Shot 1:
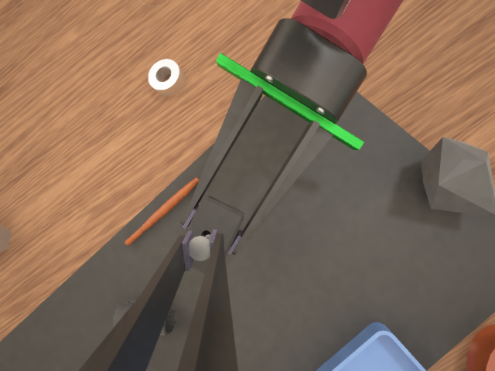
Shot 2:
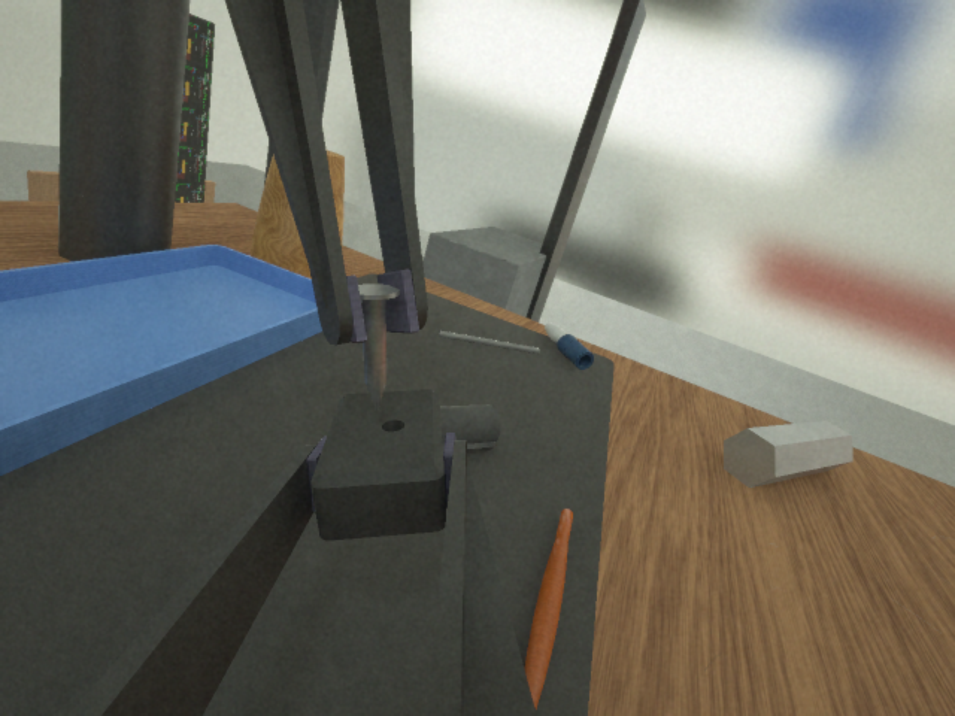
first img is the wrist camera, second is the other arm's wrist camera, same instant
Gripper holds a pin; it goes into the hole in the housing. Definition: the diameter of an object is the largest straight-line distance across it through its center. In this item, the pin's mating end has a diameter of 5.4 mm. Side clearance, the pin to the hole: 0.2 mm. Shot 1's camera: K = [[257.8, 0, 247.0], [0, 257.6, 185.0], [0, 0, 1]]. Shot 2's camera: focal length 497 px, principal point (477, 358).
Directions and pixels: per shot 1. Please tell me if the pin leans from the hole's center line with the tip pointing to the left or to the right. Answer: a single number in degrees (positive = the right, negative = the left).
4
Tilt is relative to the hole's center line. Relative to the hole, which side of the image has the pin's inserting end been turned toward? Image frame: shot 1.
Right
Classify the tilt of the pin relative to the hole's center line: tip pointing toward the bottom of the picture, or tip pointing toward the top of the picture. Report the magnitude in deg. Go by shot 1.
0 deg
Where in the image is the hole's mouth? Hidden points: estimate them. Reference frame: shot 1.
(206, 235)
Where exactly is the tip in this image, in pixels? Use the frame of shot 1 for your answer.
(211, 236)
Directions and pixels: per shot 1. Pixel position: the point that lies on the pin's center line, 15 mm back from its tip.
(206, 242)
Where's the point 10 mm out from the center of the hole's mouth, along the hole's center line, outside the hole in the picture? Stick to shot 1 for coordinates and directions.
(203, 238)
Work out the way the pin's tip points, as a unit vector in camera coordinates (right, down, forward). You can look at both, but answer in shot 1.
[0.04, 0.01, 1.00]
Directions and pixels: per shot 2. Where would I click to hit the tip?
(376, 409)
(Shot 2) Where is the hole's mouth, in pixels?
(393, 425)
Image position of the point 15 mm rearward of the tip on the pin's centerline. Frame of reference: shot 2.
(375, 351)
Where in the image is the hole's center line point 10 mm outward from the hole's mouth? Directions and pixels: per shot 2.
(389, 390)
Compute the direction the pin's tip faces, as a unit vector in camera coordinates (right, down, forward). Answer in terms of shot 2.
[-0.04, 0.94, 0.34]
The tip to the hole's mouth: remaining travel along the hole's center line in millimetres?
5.7 mm
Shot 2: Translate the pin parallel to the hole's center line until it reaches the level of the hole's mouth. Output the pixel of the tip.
(378, 430)
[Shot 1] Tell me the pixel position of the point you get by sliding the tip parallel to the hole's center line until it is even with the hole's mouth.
(212, 234)
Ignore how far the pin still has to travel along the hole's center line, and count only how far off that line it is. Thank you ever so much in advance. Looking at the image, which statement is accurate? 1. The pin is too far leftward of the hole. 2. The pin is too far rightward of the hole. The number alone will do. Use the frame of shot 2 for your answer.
1
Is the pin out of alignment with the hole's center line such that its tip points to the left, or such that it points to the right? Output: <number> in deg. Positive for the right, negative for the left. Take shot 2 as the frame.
-4
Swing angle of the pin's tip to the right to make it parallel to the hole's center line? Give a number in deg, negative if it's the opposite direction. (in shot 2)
4
